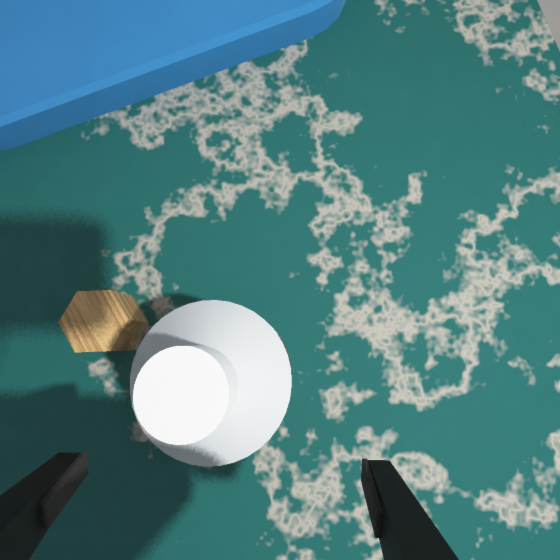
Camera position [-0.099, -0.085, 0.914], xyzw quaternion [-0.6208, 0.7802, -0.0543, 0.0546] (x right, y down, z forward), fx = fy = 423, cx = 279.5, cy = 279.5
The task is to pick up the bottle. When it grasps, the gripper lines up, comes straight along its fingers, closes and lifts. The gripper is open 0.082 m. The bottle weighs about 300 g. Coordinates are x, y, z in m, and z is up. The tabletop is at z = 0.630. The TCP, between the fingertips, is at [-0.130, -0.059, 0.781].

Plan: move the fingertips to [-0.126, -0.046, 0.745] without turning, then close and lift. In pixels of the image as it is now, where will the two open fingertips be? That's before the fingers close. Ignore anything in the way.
[97, 433] and [309, 438]

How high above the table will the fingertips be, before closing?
0.115 m

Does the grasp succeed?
No
